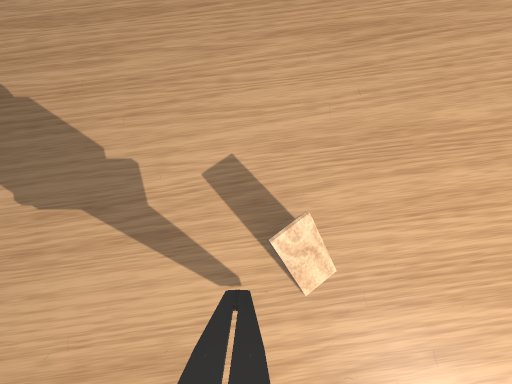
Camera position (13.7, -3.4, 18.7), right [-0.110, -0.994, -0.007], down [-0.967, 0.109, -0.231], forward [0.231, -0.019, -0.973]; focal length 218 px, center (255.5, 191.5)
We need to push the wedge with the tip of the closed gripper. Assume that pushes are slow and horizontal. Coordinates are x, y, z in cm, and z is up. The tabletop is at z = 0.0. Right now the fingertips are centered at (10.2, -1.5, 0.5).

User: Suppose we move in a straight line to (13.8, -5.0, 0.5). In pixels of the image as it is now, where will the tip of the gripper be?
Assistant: (276, 239)

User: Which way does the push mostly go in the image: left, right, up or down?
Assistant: up

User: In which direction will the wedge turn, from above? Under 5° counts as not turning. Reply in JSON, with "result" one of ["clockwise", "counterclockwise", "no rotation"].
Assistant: {"result": "clockwise"}
